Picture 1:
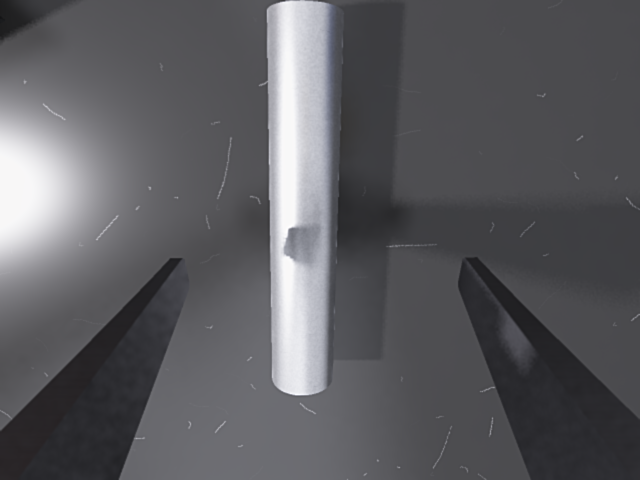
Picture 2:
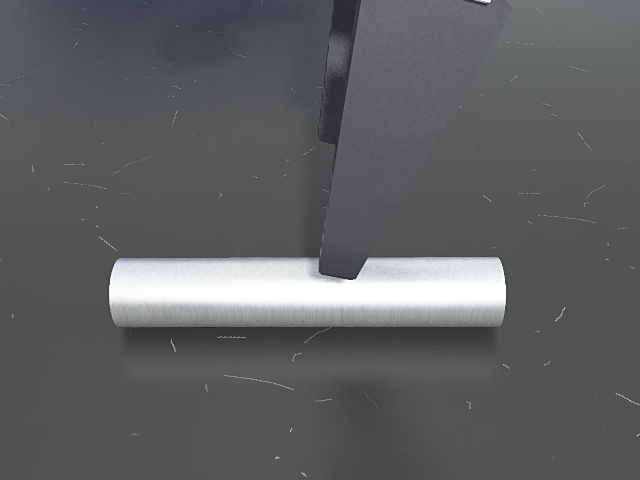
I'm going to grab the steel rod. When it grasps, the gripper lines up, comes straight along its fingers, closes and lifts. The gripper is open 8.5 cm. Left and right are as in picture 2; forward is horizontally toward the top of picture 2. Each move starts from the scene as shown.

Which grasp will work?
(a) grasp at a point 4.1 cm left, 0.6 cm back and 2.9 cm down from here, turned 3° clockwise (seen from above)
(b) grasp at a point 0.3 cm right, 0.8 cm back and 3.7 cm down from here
(b)

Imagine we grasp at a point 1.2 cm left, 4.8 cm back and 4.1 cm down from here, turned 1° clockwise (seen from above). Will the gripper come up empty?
Yes.

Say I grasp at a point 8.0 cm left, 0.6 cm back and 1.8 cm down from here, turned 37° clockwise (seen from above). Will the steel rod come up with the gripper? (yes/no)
no

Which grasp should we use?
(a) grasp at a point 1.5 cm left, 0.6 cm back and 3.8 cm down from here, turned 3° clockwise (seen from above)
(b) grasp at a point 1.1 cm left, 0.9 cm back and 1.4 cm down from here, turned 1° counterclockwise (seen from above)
(a)

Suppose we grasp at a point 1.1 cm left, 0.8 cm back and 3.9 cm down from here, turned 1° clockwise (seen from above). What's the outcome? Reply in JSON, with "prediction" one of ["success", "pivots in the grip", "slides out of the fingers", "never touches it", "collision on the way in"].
{"prediction": "success"}

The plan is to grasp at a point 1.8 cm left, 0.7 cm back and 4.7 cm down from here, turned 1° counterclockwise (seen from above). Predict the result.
It's held firmly, and lifts cleanly.

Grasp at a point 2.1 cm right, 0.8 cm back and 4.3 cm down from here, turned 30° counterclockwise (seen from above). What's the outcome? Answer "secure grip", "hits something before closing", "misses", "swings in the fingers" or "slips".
swings in the fingers

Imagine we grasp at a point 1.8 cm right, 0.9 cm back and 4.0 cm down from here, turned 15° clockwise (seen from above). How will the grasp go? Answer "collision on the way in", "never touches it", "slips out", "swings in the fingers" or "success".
swings in the fingers

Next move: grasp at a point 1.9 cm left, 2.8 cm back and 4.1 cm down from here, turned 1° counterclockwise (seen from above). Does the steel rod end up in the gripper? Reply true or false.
true
